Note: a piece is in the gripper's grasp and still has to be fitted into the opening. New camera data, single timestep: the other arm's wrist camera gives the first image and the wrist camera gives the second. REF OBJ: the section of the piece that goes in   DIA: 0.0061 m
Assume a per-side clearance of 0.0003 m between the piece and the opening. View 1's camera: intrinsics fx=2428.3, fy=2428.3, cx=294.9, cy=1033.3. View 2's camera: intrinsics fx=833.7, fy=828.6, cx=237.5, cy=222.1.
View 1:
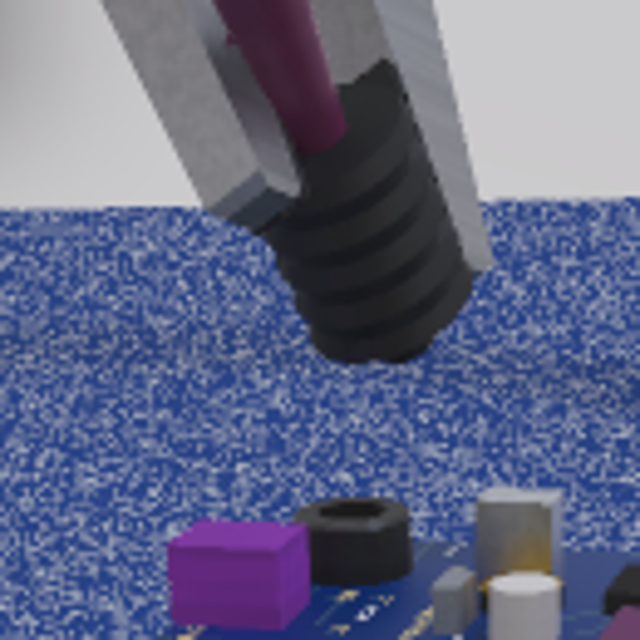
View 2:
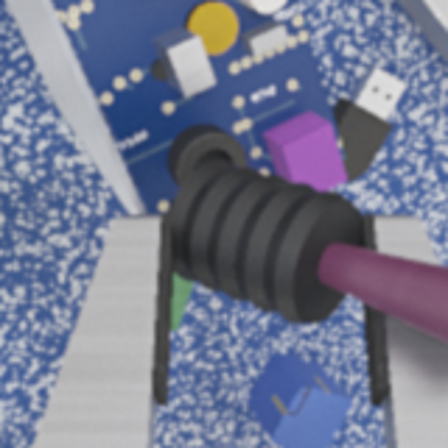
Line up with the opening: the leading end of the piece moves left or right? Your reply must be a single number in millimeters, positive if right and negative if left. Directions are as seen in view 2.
9.5

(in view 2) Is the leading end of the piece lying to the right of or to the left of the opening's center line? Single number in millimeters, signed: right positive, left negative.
-9.5
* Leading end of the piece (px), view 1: (406, 344)
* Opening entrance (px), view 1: (352, 510)
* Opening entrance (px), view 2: (213, 169)
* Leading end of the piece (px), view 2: (181, 212)
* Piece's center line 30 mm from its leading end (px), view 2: (379, 279)
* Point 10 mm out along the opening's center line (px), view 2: (237, 192)
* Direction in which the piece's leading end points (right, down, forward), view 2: [-0.78, -0.26, 0.57]
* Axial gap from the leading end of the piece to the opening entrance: 14.0 mm
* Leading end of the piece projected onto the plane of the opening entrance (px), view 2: (153, 177)
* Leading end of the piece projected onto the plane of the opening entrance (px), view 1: (410, 488)

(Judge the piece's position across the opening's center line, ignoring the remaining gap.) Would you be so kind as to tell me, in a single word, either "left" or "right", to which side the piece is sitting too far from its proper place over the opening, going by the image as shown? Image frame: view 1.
right

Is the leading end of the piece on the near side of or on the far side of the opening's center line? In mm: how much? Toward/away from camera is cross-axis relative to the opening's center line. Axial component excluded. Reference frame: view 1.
Far side, 7.6 mm

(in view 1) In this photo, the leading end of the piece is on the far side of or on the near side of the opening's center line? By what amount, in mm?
Far side, 7.6 mm
